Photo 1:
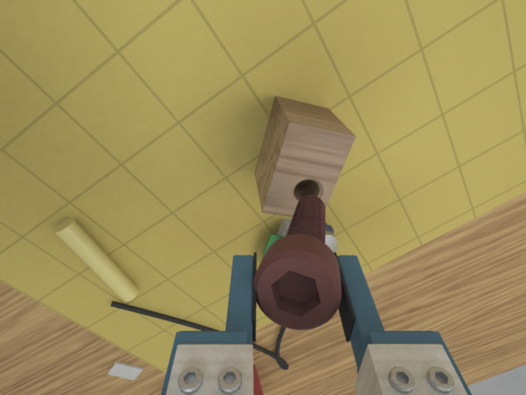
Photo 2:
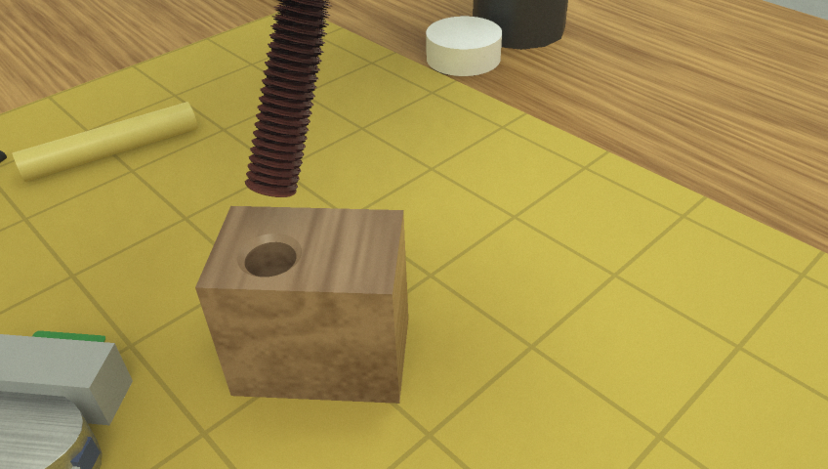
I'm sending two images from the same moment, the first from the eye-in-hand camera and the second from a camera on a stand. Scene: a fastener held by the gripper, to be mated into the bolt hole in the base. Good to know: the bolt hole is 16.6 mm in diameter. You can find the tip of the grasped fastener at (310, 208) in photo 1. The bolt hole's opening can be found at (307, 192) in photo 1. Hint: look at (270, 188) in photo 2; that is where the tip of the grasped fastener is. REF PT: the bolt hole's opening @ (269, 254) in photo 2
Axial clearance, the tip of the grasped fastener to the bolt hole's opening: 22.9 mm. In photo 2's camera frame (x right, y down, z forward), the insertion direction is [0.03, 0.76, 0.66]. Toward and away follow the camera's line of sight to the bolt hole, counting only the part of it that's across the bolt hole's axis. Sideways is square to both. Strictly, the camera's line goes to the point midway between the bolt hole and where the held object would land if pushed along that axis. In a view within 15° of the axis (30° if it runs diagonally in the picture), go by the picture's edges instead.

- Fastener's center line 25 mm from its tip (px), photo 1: (308, 222)
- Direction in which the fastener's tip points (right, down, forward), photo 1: [0.19, -0.23, 0.95]
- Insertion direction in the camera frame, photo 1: [-0.11, -0.53, 0.84]
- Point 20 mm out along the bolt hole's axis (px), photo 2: (258, 205)
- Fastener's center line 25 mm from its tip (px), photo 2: (285, 108)
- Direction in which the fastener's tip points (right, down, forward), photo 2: [-0.24, 0.91, 0.33]
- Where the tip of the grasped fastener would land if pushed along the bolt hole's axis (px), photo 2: (282, 245)
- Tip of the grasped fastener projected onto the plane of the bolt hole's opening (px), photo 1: (301, 187)
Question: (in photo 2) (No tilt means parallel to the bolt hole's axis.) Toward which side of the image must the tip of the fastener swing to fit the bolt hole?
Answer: Right
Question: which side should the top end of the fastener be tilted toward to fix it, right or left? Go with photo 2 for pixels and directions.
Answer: left
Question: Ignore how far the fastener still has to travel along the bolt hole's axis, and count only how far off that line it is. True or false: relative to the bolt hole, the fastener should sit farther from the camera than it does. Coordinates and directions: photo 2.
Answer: False
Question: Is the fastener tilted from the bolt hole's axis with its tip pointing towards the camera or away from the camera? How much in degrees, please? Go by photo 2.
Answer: 16° towards
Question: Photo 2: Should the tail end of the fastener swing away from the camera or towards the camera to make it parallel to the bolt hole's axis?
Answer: Towards
